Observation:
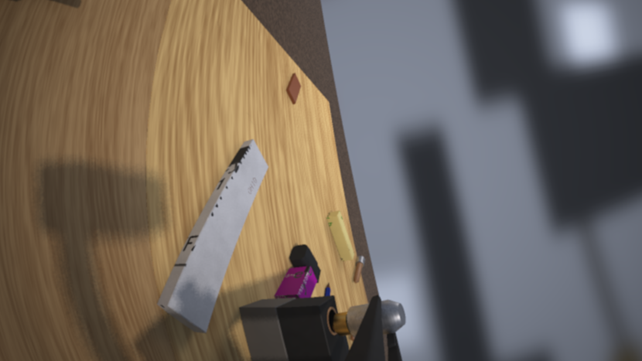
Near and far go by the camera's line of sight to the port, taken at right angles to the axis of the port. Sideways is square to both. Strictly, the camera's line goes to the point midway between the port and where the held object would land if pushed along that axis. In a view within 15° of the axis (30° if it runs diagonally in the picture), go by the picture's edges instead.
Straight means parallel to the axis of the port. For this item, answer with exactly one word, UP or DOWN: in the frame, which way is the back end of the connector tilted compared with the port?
UP
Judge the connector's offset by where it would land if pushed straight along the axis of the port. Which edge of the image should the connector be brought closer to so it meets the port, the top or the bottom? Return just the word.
top
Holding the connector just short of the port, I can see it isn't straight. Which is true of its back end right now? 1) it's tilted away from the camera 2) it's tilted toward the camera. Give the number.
2
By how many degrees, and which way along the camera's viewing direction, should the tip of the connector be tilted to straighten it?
7° toward the camera
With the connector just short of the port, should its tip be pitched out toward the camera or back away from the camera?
Out toward the camera
